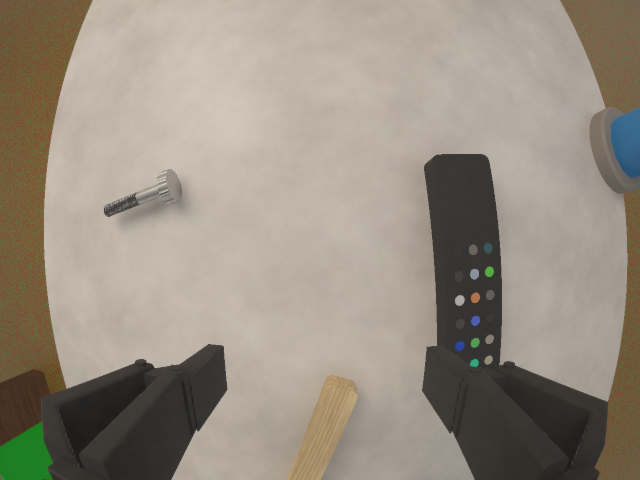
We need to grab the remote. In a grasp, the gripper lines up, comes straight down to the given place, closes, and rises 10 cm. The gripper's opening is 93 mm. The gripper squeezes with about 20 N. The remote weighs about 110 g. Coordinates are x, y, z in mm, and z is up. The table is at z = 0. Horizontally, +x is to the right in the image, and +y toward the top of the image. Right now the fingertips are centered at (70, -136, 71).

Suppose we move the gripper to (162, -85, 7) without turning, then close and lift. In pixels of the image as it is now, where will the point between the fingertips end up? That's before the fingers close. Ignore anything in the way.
(460, 255)

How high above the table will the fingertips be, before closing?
7 mm

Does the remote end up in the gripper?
Yes

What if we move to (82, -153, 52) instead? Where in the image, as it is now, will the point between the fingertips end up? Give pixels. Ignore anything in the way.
(348, 387)

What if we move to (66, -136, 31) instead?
(317, 345)

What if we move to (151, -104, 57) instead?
(480, 295)

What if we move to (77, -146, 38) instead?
(338, 366)

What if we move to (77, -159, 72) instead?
(339, 416)

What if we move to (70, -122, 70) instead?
(325, 344)

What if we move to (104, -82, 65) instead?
(400, 254)

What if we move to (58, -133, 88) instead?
(296, 384)
